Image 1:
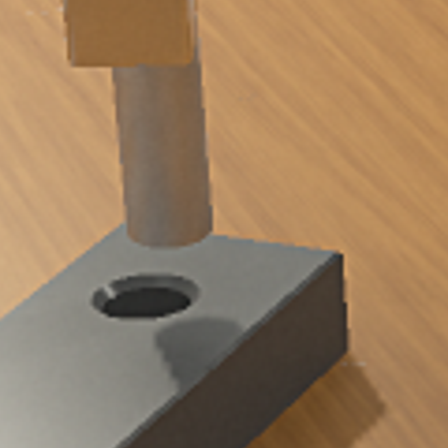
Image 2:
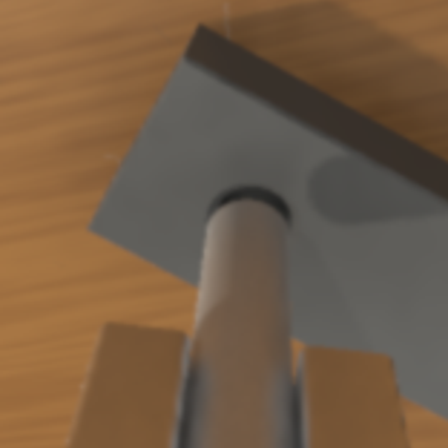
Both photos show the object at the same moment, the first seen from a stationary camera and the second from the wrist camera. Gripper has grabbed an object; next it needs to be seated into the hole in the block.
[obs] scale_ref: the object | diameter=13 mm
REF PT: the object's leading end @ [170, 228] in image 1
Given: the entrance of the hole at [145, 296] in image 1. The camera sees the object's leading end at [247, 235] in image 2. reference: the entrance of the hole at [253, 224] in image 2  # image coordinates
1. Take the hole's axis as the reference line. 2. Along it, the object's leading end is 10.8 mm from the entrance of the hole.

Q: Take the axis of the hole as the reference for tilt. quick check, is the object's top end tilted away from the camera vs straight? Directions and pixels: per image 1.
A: no

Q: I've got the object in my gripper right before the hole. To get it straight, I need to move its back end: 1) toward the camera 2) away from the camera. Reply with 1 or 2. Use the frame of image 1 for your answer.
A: 2
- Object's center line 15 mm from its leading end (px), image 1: [162, 137]
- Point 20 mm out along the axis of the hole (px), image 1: [132, 173]
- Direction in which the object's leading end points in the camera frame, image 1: [0.03, 0.83, 0.56]
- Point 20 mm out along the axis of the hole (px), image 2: [241, 293]
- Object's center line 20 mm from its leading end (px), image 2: [243, 311]
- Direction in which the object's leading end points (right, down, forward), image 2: [0.11, -0.45, 0.88]
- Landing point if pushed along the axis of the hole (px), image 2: [253, 201]
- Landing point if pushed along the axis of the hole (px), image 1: [176, 294]
